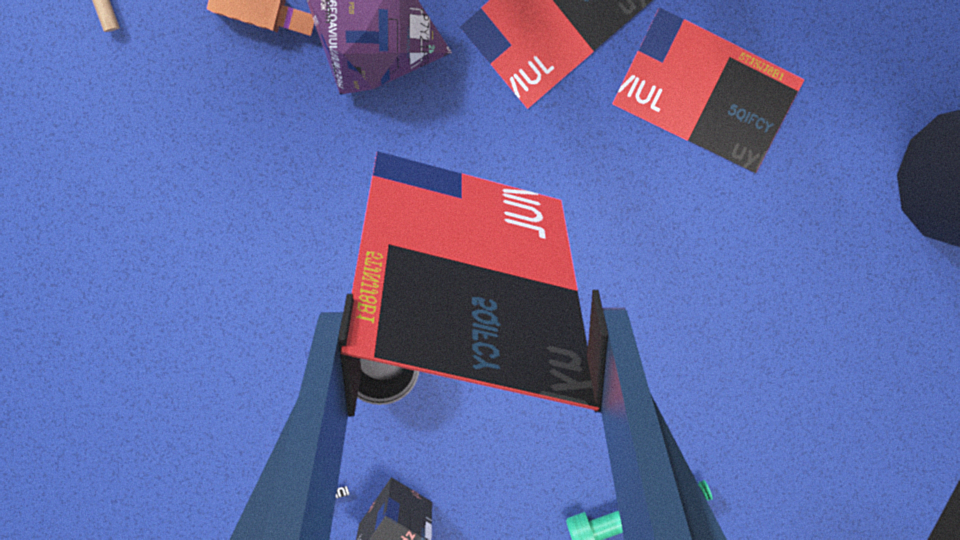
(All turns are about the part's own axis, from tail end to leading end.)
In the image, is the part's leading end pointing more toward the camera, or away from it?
away
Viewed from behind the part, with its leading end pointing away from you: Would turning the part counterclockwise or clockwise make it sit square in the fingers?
counterclockwise
